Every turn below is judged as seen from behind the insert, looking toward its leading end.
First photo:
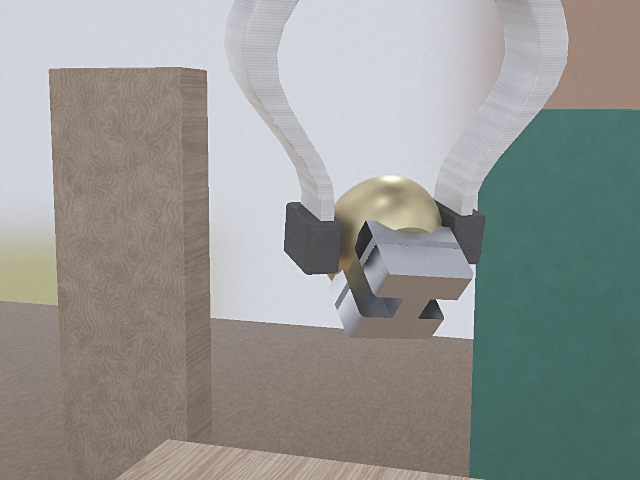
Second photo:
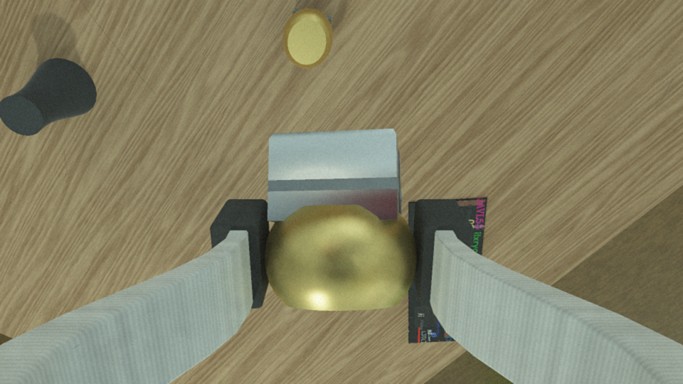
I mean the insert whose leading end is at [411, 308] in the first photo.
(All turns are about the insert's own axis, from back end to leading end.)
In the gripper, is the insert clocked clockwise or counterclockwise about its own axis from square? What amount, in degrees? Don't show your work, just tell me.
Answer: counterclockwise, 9°
